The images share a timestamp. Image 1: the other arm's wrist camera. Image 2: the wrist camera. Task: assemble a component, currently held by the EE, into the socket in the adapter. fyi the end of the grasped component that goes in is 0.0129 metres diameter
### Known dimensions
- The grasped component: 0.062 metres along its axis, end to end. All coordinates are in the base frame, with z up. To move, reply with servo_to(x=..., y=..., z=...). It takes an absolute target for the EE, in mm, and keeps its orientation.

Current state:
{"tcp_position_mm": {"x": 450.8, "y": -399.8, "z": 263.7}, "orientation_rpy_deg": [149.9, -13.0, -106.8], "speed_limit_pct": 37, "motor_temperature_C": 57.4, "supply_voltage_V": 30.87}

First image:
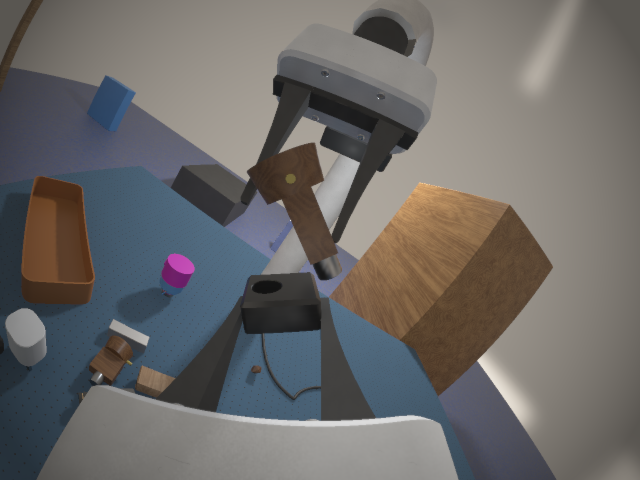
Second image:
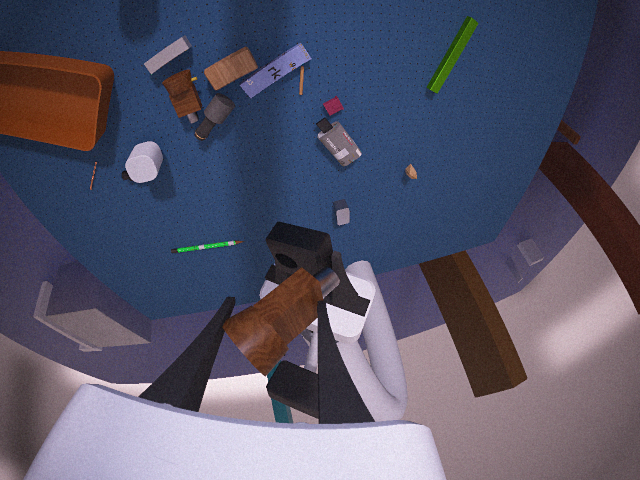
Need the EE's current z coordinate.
263.7
